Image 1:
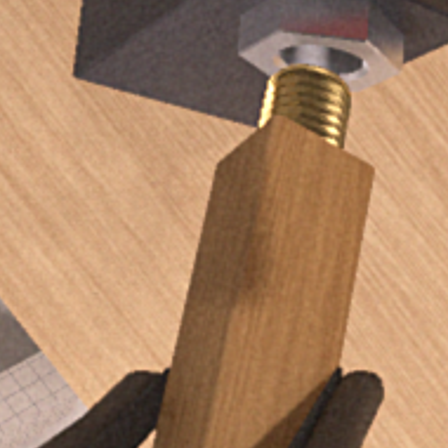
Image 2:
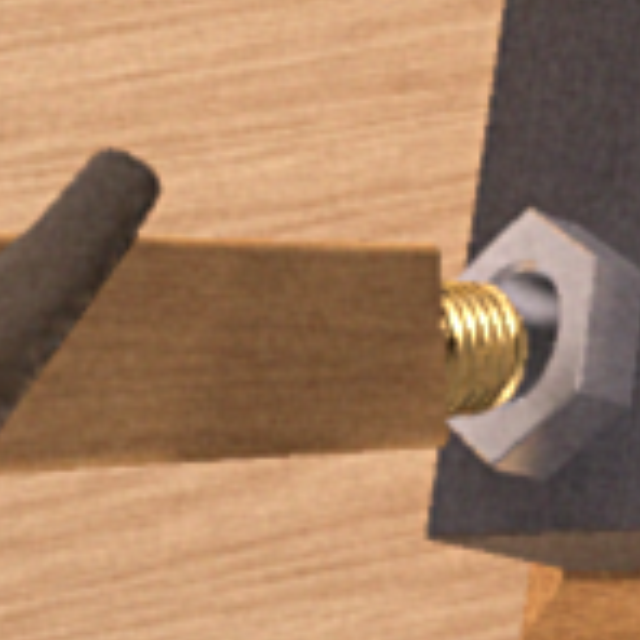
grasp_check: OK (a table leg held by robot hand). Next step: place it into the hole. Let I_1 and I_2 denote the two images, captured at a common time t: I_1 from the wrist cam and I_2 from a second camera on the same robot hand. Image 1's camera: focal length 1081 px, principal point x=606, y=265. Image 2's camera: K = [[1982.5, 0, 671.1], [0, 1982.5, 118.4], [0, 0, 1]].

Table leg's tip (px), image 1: x=311, y=90
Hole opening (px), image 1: x=321, y=64
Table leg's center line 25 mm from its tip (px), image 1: x=291, y=191
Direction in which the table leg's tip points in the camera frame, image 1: [0.00, -0.83, 0.55]
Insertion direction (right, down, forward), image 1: [0.01, -0.98, 0.22]
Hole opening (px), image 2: x=509, y=334
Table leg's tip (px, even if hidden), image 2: x=475, y=348
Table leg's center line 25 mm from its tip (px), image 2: x=331, y=351
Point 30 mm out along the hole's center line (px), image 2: x=301, y=270
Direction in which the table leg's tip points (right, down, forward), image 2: [0.52, 0.09, 0.85]
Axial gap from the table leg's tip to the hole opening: 7.8 mm
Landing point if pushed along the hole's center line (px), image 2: x=526, y=363
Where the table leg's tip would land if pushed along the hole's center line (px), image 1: x=314, y=53

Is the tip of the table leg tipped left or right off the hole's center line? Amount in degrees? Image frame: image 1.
5.2 deg right

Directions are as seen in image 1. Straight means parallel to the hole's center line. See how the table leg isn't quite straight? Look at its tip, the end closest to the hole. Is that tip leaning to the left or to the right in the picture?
Right

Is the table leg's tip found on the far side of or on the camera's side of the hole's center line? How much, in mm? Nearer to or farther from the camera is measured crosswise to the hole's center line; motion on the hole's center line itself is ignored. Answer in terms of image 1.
5.4 mm to the camera's side

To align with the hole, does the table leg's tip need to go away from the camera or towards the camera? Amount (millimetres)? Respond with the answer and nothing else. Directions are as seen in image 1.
5.4 mm away

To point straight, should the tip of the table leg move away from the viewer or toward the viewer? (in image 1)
toward

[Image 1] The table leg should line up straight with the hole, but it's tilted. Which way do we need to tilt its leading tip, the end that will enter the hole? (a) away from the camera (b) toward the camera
b

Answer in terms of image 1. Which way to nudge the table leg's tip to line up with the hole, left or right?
Right

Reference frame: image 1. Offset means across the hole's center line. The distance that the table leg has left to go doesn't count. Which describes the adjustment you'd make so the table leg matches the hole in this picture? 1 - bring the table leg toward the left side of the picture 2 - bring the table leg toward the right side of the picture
2

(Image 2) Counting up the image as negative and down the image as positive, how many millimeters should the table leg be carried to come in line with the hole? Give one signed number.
-2.8 mm

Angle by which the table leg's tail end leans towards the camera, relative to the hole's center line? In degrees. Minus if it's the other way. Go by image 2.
18.7
